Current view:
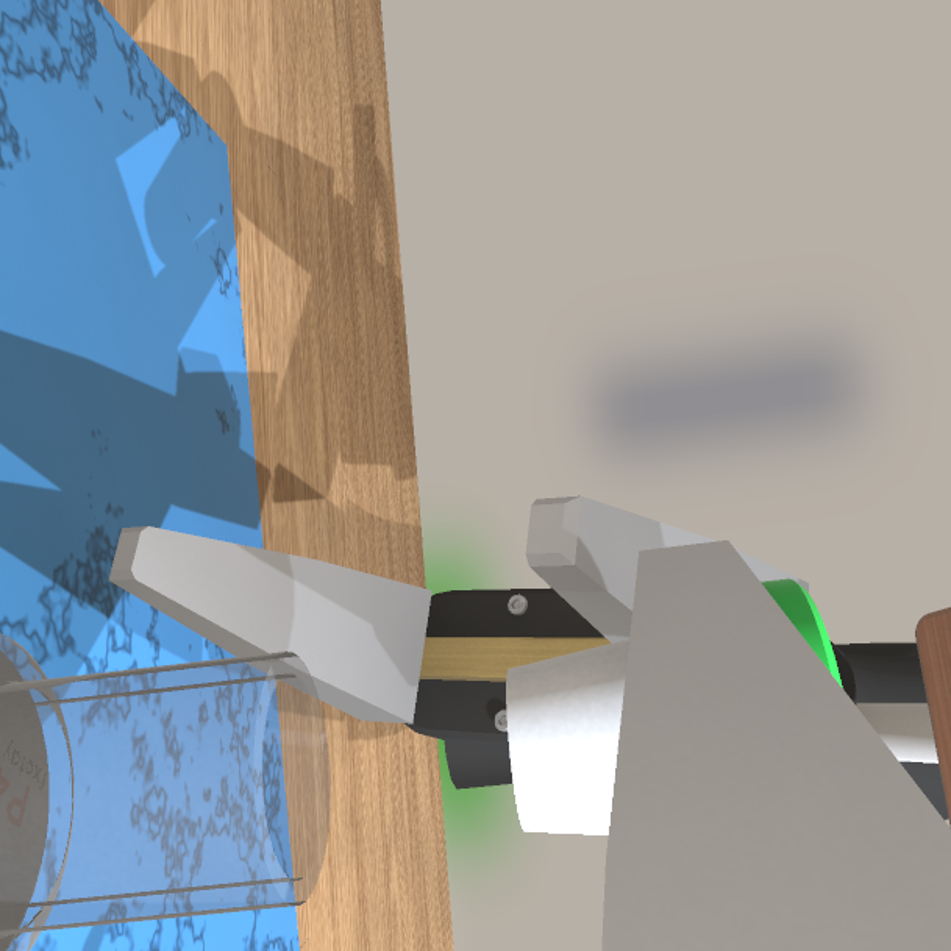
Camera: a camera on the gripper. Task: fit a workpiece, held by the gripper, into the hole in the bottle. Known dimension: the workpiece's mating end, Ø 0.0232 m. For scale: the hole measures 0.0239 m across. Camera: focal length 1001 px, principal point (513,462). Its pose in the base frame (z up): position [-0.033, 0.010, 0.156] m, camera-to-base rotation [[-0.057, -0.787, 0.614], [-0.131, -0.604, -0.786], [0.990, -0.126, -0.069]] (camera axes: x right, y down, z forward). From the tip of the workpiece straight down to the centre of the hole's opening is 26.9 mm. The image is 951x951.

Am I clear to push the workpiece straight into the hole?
Yes. It's lined up and straight, so slide it straight in.
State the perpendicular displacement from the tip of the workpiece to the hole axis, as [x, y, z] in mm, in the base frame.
[-0.1, -0.3, 0.0]
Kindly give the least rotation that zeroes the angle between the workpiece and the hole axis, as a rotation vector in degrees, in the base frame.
[0, 0, 0]
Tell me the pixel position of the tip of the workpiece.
(517,748)
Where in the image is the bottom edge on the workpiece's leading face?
(525,831)
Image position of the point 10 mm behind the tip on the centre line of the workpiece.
(601,739)
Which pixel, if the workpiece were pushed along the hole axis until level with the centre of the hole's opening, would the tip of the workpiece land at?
(295,772)
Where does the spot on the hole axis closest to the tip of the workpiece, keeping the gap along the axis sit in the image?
(517,750)
